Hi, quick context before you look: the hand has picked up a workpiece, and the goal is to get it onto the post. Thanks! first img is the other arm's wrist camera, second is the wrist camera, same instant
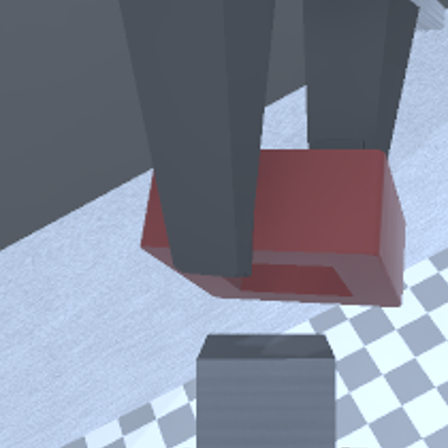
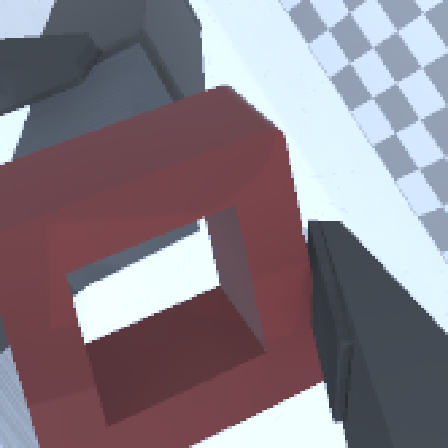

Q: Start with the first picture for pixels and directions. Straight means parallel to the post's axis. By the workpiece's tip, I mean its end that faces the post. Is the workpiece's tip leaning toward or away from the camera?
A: It's leaning toward the camera.

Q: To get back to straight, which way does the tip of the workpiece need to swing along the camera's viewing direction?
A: Away from the camera

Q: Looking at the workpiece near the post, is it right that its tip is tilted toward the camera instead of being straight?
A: Yes

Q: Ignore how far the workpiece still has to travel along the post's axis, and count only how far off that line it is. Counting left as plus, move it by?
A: 2.7 mm

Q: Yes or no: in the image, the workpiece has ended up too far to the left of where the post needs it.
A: No

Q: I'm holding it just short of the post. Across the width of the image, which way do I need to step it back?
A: To the left.

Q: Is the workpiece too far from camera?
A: Yes

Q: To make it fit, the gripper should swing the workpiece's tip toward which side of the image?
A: Right
